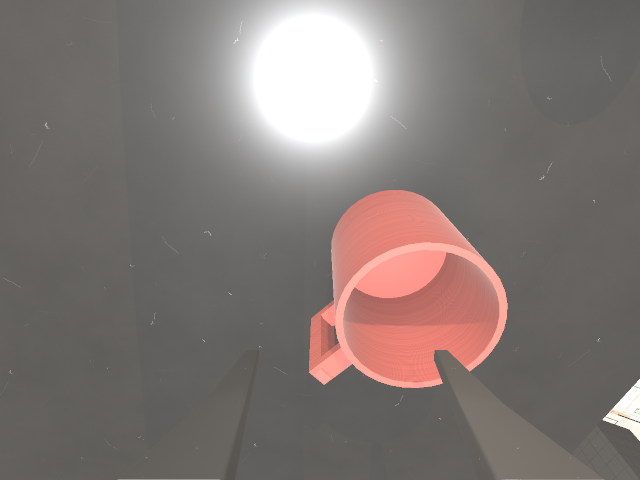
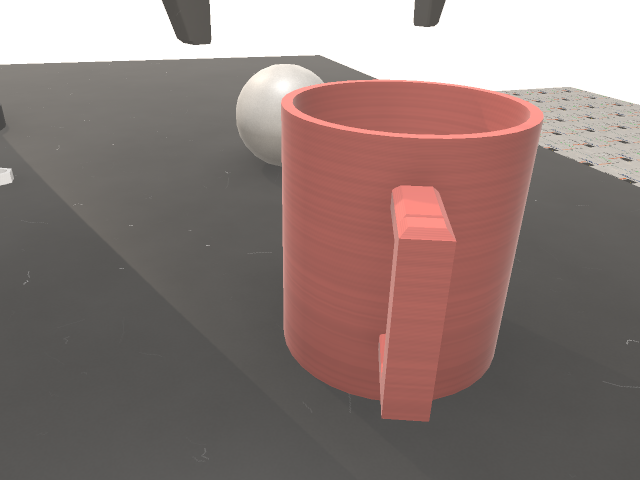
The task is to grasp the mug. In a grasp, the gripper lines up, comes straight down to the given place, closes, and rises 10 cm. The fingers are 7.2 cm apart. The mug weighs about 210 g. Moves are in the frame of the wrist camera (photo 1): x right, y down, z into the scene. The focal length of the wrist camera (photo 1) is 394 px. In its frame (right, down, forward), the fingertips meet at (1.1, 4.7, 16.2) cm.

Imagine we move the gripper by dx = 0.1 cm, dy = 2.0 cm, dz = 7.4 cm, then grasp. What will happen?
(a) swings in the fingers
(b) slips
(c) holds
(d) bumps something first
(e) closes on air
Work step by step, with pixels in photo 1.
Open fingertips: (279, 351) and (400, 351)
Their height above the table: 4.6 cm
Way in: clear.
The fingers overlap it by 2.7 cm from their tips.
They meet a corner or a slope.
That's too steep for friction to hold.
Answer: b
